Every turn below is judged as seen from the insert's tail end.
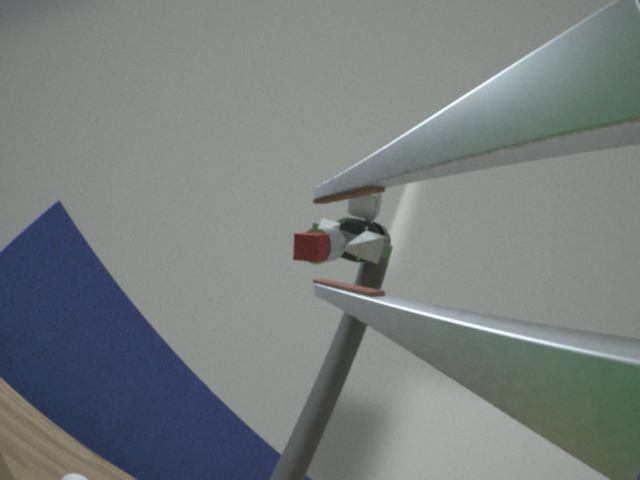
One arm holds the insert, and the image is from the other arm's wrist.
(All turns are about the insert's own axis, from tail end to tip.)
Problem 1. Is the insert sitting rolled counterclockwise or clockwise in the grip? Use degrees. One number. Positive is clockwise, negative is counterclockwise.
12.2
